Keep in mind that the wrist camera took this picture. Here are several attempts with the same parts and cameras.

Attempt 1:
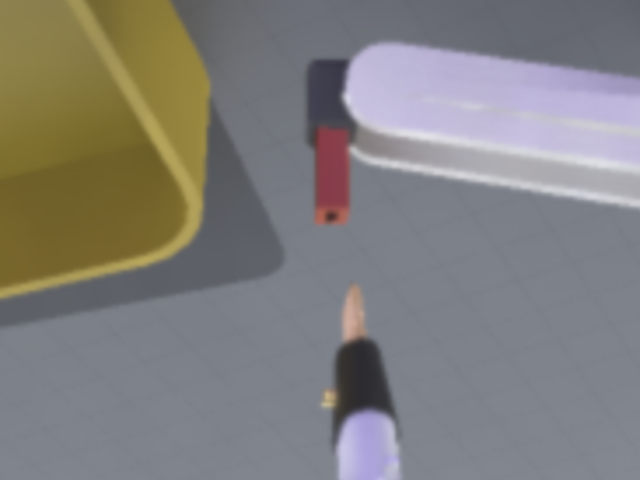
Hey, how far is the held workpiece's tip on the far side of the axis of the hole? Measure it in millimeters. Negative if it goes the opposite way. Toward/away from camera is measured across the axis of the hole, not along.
-2.8
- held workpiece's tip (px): (352, 299)
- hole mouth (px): (331, 216)

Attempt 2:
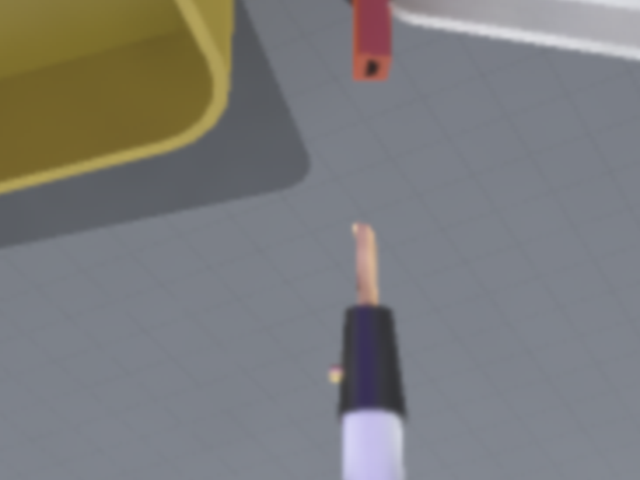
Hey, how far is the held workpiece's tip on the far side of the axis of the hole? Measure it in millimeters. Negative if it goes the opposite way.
-0.1
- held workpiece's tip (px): (365, 230)
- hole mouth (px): (372, 68)
